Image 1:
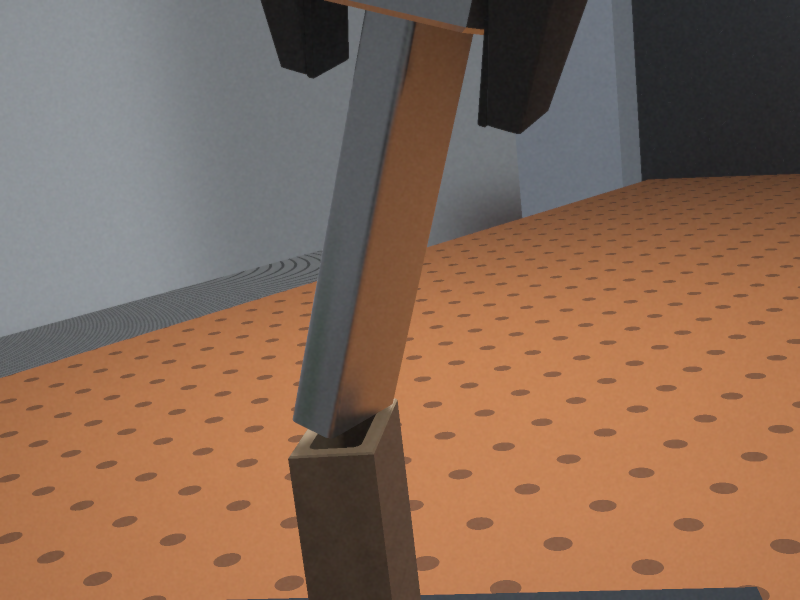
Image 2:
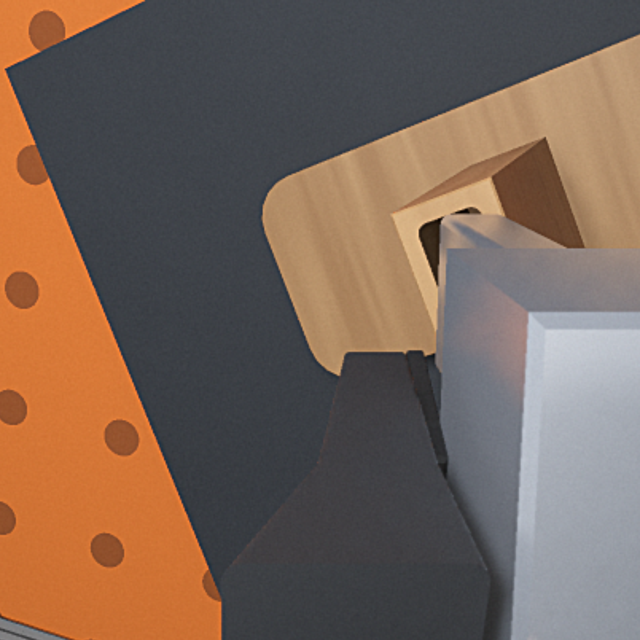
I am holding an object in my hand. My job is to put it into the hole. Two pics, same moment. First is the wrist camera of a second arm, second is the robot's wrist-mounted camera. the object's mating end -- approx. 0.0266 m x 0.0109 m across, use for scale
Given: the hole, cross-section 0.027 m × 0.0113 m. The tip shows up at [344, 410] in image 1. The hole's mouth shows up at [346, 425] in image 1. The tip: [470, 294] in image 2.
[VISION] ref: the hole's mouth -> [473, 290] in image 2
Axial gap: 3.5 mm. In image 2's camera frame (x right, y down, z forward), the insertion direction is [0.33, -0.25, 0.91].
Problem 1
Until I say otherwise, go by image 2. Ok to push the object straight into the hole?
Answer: No. Tilt the object's tail end 19 deg to the left and 2 deg toward the bottom of the picture, pivoting on its tip. Turn it 22 deg anticlockwise, as seen from its tail end. Then guide it straight in.
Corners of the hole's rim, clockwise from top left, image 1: [334, 406], [381, 403], [360, 447], [307, 449]
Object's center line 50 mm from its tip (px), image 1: [387, 194]
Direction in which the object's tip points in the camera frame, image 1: [-0.19, 0.92, 0.33]
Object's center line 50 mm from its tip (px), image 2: [540, 357]
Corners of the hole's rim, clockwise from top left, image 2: [415, 226], [478, 203], [532, 353], [469, 373]
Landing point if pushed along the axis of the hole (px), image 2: [473, 290]
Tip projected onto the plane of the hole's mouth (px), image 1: [346, 425]
